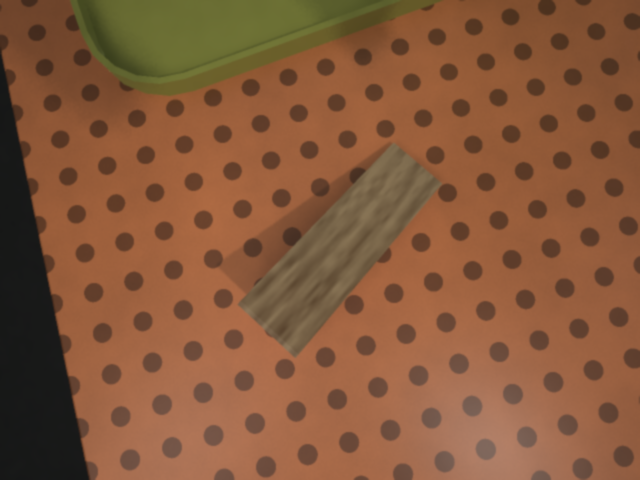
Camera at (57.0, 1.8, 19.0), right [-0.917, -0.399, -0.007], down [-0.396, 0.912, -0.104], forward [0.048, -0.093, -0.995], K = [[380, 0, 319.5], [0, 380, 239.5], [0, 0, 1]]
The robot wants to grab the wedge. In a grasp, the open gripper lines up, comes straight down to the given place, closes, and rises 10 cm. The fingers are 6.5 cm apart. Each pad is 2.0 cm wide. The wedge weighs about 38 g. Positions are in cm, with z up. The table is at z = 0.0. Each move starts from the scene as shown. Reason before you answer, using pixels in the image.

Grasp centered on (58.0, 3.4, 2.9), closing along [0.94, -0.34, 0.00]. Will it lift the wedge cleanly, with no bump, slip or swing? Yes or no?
Open fingertips: (230, 252) and (341, 360)
Their height above the table: 2.9 cm
Way in: clear.
The fingers overlap it by 0.5 cm from their tips.
Width at the pads: 3.1 cm
Once gripped, the pads press on it head-on.
Weight: about 38 g
Center of mass: (328, 262), 2.9 cm horizontally from the middle of where it's gripped
The pads can hold that.
Answer: Yes

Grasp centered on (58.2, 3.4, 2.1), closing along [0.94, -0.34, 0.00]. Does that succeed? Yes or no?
Open fingertips: (230, 252) and (336, 354)
Their height above the table: 2.1 cm
Way in: clear.
The fingers overlap it by 1.2 cm from their tips.
Width at the pads: 3.1 cm
Once gripped, the pads press on it head-on.
Weight: about 38 g
Center of mass: (328, 262), 2.7 cm horizontally from the middle of where it's gripped
The pads can hold that.
Answer: Yes

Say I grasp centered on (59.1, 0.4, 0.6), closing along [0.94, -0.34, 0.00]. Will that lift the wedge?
Open fingertips: (245, 190) and (341, 280)
Their height above the table: 0.6 cm
Way in: a finger hits the wedge at (330, 299).
Answer: No
